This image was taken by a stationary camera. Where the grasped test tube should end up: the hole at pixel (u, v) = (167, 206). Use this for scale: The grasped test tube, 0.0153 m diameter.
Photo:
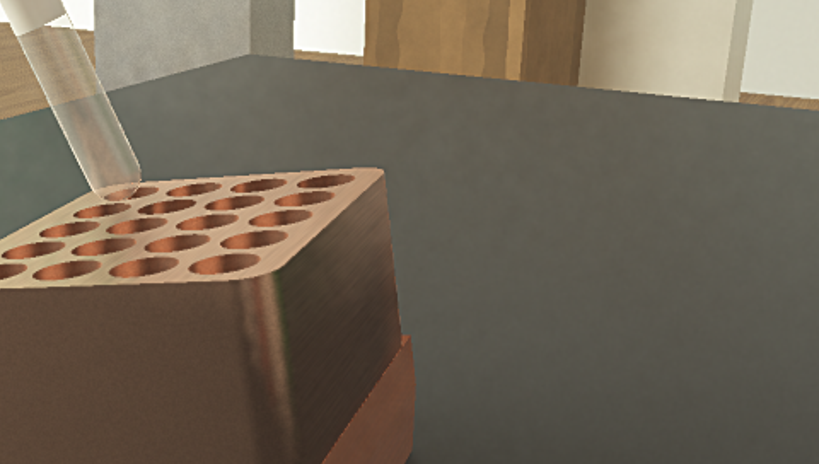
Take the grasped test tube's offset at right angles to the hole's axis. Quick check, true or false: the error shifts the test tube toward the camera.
False

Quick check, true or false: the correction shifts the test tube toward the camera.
True

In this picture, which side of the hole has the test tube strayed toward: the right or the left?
It has strayed toward the left.

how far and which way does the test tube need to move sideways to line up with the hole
11.2 mm right

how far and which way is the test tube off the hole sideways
11.2 mm left

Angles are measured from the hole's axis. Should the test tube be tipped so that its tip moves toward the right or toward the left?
Its tip should move toward the left.
